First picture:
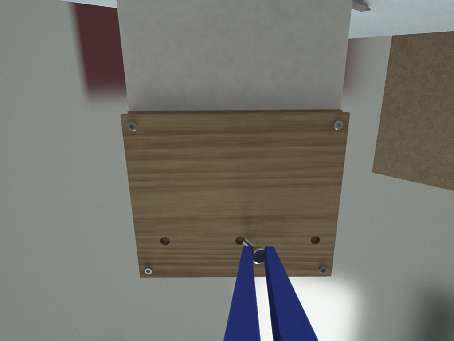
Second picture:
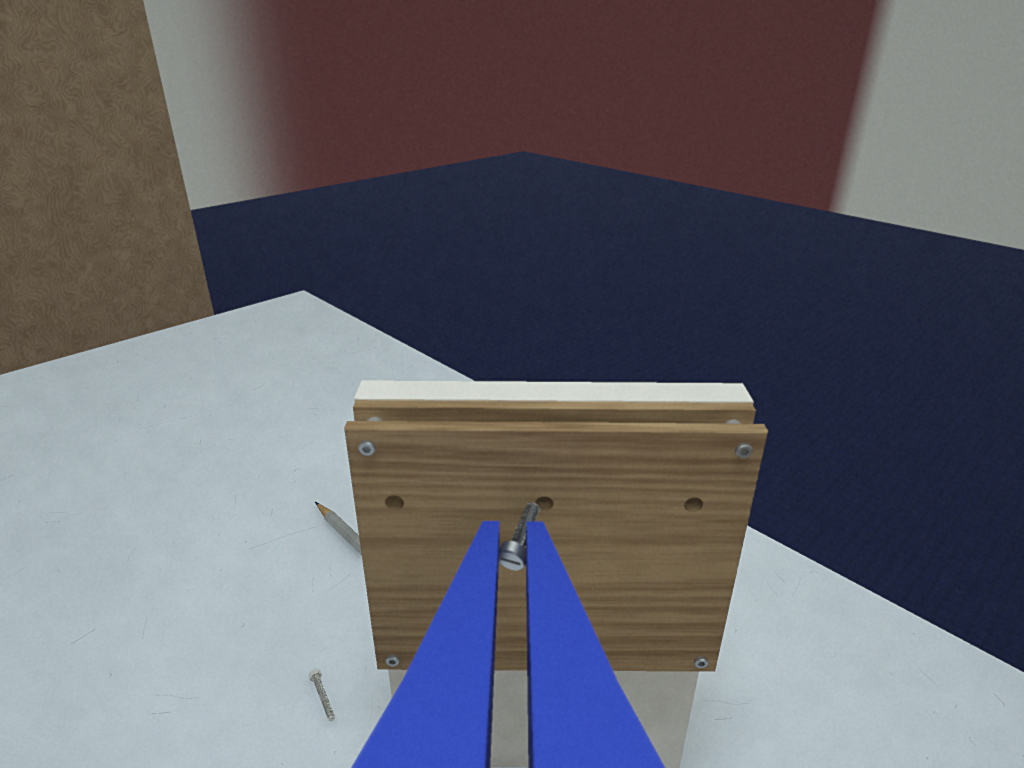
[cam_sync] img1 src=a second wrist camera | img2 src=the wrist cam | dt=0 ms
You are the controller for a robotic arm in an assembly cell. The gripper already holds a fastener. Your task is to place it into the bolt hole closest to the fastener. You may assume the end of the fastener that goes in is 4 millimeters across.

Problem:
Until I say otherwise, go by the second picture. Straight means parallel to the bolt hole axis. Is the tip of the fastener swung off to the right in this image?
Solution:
Yes.
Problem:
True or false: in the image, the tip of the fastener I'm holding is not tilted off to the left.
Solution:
True
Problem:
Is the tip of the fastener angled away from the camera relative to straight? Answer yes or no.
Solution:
no
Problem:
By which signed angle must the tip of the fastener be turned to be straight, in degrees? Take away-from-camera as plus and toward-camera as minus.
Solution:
+10°
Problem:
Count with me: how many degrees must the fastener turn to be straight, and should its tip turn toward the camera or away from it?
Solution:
10 degrees, away from the camera.
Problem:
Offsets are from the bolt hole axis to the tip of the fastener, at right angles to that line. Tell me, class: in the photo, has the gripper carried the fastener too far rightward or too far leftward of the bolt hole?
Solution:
It has carried it too far leftward.
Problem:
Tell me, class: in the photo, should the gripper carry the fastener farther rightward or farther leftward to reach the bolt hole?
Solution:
It should carry it farther rightward.
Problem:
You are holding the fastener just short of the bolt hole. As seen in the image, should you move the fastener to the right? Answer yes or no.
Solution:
Yes
